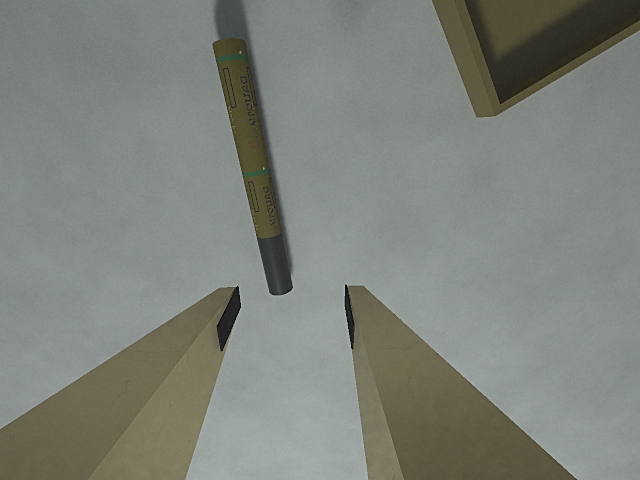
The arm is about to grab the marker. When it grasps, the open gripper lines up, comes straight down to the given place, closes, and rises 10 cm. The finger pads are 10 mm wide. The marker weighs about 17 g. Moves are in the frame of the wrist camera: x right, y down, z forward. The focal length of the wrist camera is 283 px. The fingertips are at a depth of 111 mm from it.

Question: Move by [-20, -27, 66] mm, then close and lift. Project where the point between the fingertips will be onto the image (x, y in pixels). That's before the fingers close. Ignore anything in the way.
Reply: [270, 231]

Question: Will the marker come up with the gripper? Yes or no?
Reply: Yes
